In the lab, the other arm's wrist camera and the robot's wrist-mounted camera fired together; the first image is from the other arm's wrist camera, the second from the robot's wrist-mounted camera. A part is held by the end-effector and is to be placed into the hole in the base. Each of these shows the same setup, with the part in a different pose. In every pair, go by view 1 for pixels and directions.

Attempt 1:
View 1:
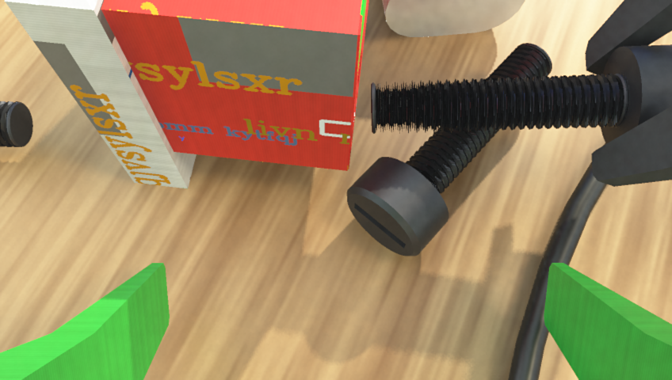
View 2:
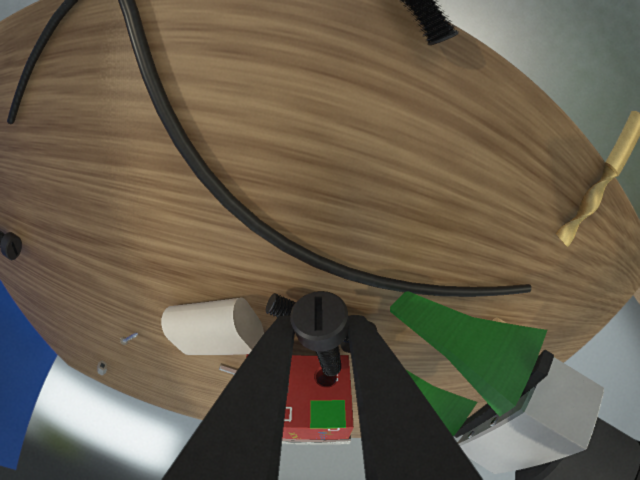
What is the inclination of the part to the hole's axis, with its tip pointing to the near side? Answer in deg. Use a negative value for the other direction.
-2

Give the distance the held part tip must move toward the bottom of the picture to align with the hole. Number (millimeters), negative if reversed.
-5

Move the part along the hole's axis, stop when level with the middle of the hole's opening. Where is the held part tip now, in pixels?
[355, 106]

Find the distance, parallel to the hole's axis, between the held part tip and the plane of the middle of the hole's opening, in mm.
4 mm

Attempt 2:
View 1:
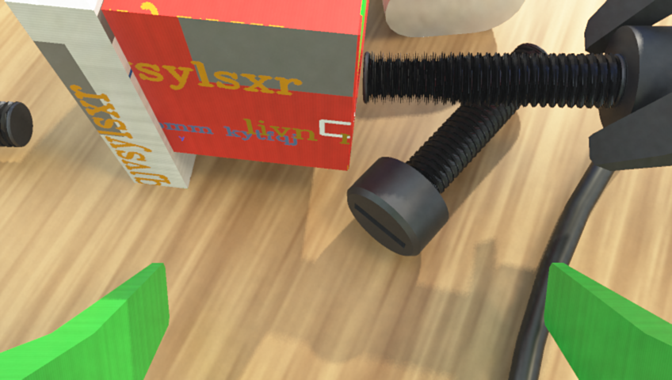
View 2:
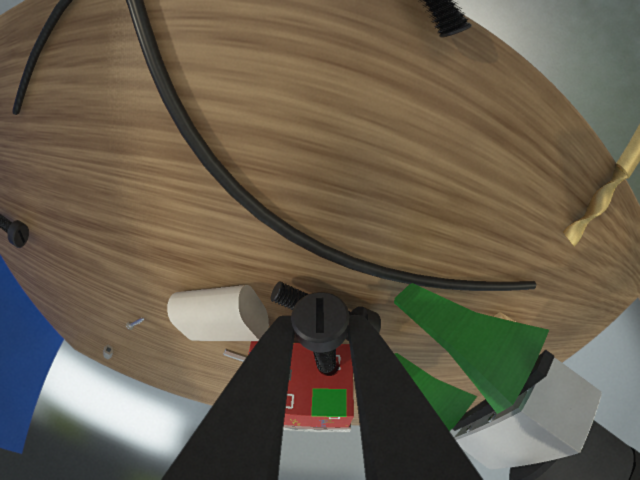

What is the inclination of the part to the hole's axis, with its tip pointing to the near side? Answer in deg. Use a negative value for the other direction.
-3

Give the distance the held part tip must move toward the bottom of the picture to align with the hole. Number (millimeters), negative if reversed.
+1

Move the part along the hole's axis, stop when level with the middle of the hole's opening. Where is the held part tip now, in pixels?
[358, 77]

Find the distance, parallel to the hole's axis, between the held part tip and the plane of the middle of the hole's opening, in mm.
1 mm

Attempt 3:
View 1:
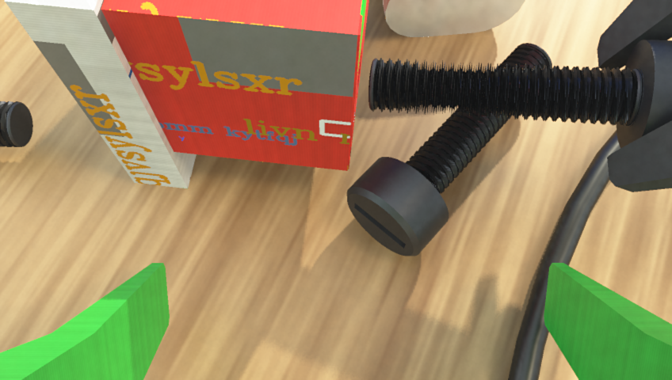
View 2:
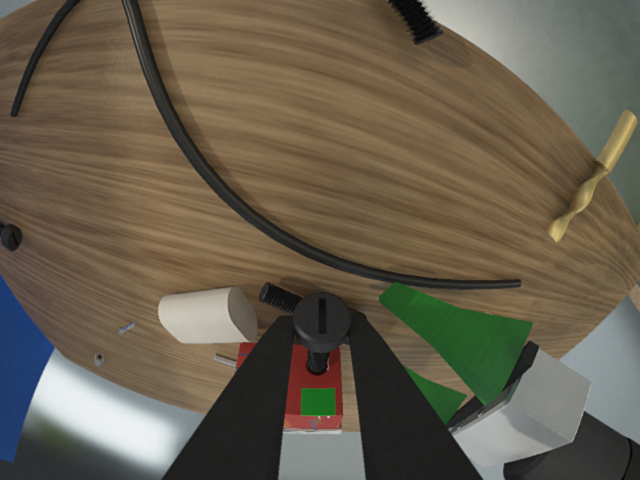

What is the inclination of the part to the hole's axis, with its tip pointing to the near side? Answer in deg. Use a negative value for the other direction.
-9

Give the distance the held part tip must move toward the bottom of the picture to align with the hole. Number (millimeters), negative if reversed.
0

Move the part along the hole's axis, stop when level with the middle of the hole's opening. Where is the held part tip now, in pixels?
[358, 83]

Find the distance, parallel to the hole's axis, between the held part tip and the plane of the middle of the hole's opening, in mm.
3 mm

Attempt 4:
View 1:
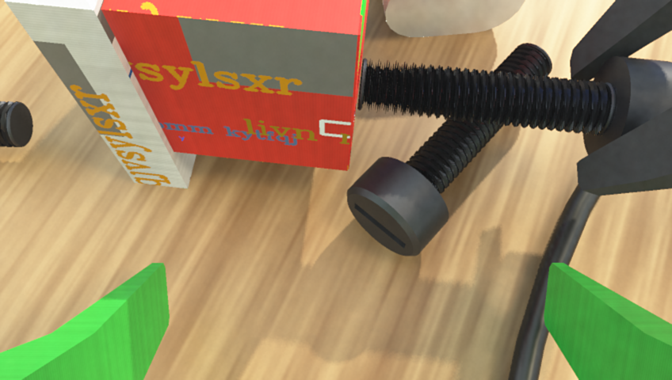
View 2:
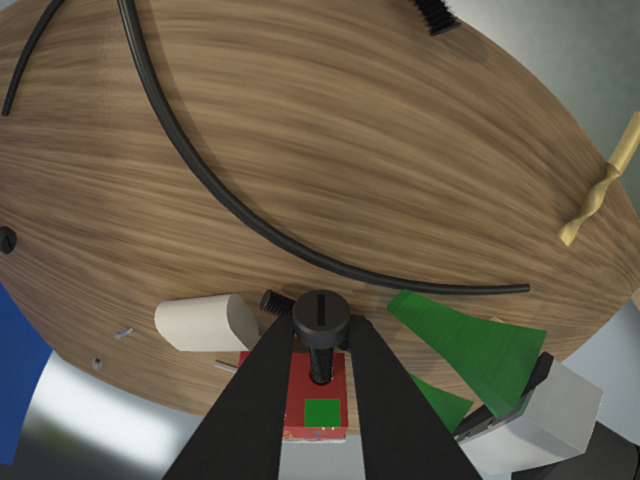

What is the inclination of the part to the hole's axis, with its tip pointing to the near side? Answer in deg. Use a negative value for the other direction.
0

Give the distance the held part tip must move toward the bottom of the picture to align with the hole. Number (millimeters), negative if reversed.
0

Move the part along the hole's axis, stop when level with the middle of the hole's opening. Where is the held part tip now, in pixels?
[358, 84]

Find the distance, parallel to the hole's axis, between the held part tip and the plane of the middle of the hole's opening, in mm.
0 mm
